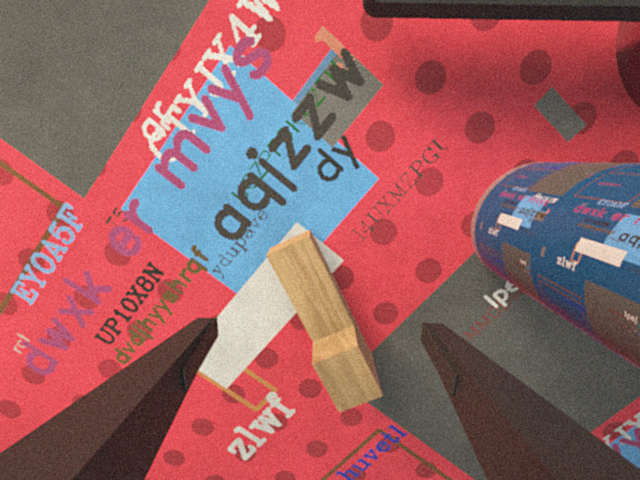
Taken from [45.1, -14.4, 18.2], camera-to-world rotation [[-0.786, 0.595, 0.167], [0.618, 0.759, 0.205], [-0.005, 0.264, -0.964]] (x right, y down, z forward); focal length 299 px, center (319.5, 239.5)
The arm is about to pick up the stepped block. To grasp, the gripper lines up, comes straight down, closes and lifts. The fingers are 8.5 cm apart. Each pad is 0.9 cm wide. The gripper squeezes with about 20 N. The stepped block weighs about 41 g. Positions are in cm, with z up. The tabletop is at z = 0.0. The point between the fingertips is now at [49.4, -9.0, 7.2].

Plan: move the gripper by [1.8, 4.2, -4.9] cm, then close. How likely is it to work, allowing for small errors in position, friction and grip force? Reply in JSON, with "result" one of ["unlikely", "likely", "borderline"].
{"result": "likely"}

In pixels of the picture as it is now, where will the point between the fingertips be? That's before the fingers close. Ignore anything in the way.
[339, 348]
